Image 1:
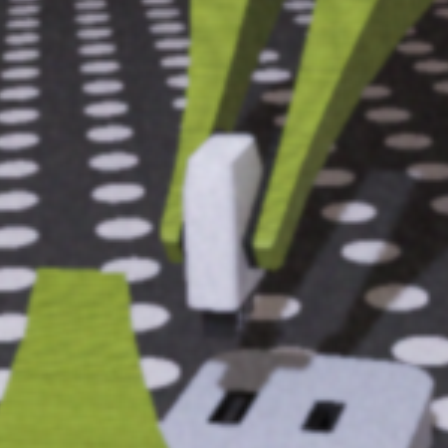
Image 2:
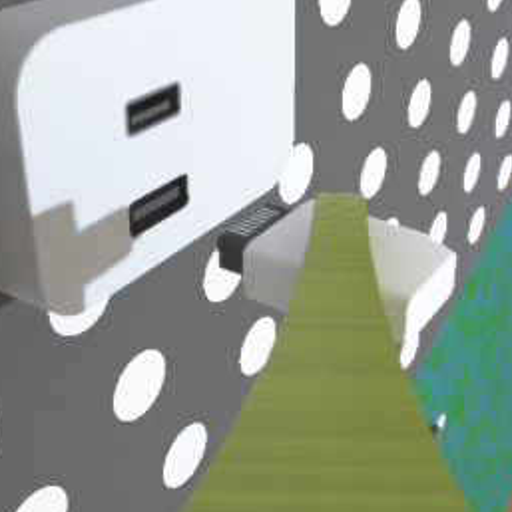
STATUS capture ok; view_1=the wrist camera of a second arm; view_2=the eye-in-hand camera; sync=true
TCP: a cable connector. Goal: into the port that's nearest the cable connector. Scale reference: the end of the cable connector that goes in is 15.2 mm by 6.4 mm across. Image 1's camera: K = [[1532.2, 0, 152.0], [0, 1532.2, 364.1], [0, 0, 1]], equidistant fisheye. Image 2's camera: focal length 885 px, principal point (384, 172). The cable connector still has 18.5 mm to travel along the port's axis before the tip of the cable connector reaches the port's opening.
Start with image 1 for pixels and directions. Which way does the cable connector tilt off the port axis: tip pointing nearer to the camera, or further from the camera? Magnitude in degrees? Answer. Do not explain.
0 degrees
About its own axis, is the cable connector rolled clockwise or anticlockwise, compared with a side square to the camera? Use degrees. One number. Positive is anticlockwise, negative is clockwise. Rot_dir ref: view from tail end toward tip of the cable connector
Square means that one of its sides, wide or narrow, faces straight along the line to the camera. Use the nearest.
-18
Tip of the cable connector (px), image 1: (228, 323)
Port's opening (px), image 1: (233, 407)
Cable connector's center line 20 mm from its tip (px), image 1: (225, 227)
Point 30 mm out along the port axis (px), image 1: (227, 268)
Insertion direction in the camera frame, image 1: [0.06, 0.90, 0.42]
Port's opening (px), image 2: (160, 204)
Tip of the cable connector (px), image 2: (244, 234)
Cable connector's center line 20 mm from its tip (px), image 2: (344, 267)
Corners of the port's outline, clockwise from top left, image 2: (127, 204), (187, 171), (189, 205), (130, 240)
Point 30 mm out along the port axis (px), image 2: (300, 251)
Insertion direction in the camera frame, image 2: [-0.88, -0.25, 0.40]
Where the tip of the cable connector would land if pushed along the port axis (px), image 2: (160, 206)
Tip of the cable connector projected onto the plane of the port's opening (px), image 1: (231, 407)
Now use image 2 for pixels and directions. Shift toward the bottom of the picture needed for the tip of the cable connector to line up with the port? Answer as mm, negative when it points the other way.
-0.3
